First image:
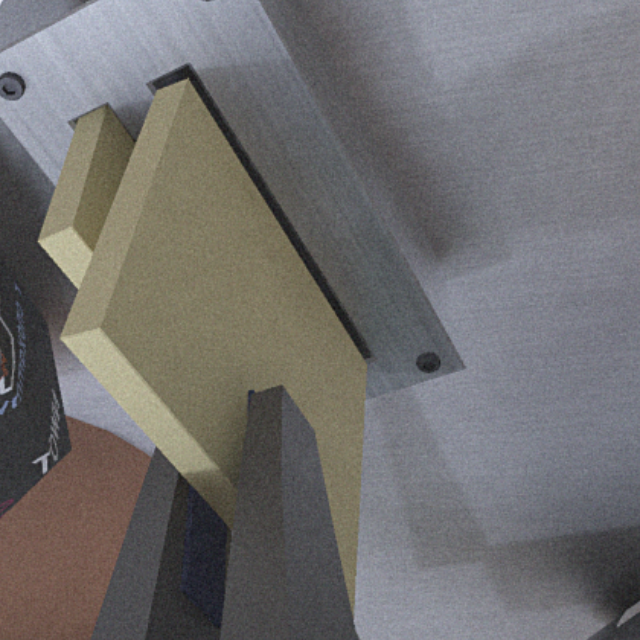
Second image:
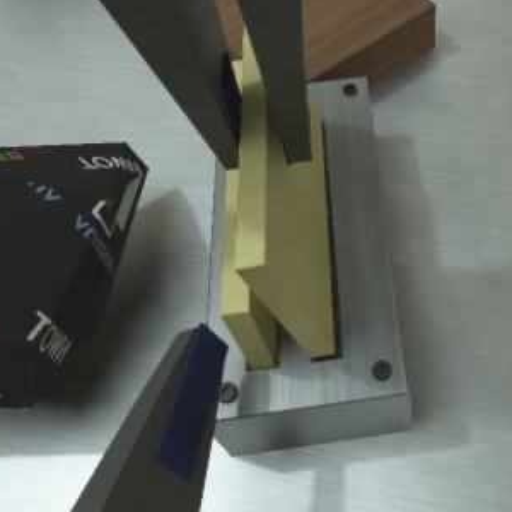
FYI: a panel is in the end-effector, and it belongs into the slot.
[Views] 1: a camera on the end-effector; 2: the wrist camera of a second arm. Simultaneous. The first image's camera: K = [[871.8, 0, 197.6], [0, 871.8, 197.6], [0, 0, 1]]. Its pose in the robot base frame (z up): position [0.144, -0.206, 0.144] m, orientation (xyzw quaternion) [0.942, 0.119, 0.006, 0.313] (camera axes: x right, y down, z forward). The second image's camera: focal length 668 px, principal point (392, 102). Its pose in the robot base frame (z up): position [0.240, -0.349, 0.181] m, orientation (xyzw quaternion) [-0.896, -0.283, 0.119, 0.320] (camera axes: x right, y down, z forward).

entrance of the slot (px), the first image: (274, 237)
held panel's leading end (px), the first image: (273, 241)
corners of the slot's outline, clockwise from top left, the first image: (151, 85), (188, 67), (373, 359), (341, 369)
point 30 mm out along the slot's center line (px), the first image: (275, 372)
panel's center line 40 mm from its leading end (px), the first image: (237, 449)
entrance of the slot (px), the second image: (318, 224)
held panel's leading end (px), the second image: (317, 223)
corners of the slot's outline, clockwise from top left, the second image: (300, 122), (322, 120), (340, 356), (312, 360)
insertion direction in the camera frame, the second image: [0.03, 0.64, 0.77]
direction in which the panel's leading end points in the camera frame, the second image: [0.18, 0.61, 0.78]
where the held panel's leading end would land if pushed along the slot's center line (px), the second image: (317, 225)
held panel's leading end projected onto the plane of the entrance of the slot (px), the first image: (273, 237)
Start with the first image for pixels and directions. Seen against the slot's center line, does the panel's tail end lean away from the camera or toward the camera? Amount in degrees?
away, 5°
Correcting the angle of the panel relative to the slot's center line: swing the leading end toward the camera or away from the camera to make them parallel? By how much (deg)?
away, 5°
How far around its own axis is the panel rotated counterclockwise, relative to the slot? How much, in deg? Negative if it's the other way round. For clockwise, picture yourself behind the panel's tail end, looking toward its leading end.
-1
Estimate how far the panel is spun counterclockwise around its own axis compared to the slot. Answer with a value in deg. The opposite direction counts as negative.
-1
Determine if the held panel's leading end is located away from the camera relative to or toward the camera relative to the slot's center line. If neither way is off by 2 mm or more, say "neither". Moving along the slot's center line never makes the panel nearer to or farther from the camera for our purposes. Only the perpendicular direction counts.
neither
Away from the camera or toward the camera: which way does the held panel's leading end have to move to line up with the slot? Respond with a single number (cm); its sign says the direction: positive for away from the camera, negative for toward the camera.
-0.02
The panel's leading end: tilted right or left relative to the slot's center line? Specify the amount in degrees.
right, 7°
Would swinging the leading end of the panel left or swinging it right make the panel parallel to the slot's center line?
left
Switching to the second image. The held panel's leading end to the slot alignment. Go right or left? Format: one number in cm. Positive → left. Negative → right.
-0.02
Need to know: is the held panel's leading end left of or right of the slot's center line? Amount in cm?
left, 0.02 cm
